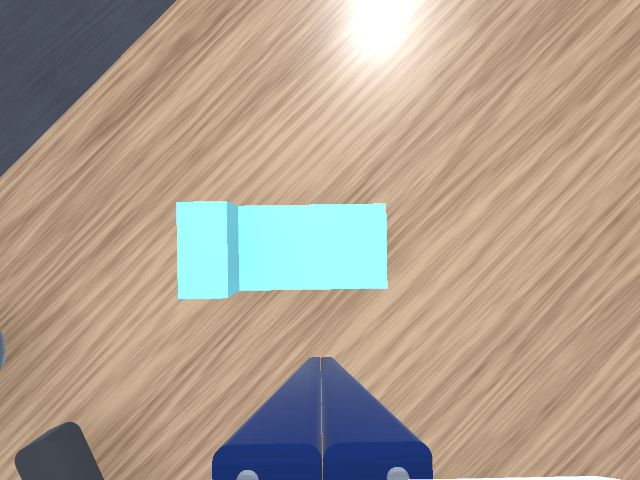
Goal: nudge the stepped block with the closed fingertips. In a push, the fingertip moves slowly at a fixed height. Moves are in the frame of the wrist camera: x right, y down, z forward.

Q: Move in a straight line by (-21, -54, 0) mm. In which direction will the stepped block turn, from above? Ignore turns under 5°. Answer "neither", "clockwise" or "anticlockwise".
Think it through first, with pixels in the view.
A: The push goes from (320, 361) to (282, 262).
In the view, it goes mostly up.
The center of mass is at (276, 247).
The push's line passes through the center of mass.
Pushing up, through the center of mass, slides it with almost no turn.
Answer: neither
